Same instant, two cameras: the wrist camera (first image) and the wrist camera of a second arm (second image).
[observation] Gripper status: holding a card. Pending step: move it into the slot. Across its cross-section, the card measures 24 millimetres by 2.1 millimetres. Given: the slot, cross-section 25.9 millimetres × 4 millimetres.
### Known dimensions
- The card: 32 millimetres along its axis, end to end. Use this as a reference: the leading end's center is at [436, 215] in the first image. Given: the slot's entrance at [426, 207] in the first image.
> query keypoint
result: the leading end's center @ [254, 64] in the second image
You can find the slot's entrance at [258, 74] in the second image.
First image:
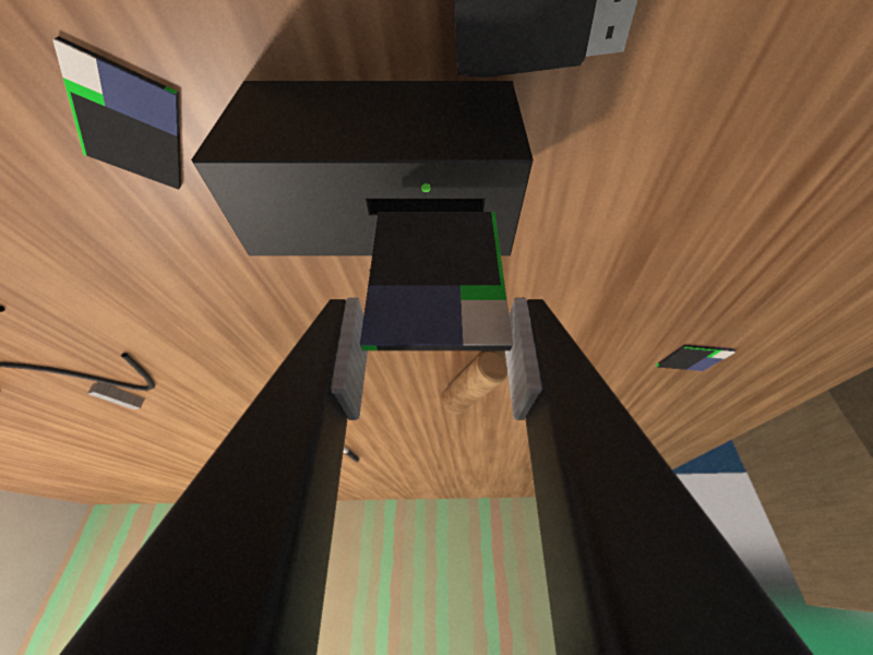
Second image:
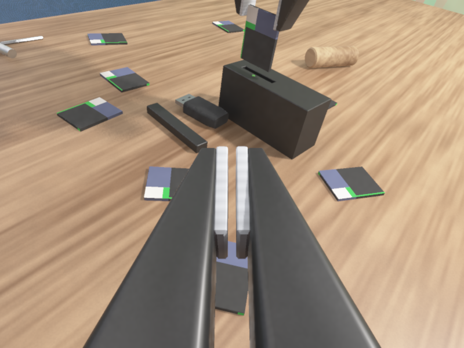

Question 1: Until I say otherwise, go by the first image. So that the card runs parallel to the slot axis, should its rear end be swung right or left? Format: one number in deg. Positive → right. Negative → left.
0
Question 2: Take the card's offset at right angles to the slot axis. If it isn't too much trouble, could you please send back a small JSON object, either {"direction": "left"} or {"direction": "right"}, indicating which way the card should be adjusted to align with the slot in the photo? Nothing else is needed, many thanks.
{"direction": "left"}
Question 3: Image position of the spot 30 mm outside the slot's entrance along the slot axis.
[423, 316]
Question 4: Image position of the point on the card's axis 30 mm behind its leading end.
[436, 337]
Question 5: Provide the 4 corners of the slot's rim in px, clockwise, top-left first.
[367, 199], [485, 199], [483, 214], [369, 214]
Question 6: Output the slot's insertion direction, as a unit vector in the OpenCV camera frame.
[0.00, -0.83, 0.56]
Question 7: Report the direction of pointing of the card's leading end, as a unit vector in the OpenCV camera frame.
[0.00, -0.83, 0.56]
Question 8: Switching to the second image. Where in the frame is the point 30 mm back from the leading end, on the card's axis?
[264, 14]
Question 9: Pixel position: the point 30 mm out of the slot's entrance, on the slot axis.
[268, 25]
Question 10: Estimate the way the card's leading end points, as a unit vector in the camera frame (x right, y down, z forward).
[-0.13, 0.75, 0.65]
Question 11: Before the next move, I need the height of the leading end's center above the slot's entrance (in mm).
6.0 mm
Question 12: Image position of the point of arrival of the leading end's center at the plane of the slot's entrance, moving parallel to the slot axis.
[253, 73]
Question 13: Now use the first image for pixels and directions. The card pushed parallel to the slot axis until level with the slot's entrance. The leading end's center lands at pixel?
[436, 197]
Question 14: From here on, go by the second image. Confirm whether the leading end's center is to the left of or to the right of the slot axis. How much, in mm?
left, 3.3 mm
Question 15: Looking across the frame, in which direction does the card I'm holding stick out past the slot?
To the left.
